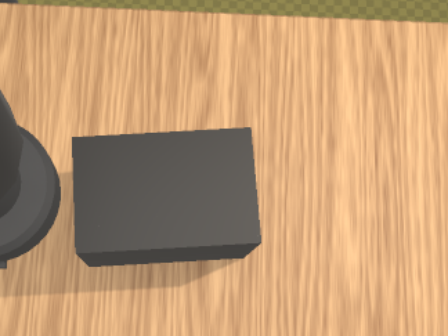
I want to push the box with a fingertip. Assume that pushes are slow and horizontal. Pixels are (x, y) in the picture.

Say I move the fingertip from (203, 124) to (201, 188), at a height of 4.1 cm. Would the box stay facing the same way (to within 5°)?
No.
